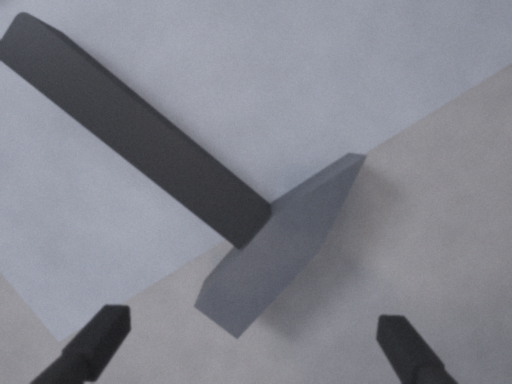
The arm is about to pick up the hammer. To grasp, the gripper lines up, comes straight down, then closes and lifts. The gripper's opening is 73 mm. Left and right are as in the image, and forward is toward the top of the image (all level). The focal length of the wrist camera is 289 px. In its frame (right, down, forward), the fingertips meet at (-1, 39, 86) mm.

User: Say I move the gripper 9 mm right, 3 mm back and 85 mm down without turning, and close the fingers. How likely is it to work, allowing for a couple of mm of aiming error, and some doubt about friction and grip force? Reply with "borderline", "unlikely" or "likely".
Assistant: borderline

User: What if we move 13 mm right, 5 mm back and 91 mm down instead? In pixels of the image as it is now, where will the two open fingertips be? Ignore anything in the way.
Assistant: (218, 235) and (337, 239)

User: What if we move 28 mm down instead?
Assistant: (162, 275) and (348, 282)
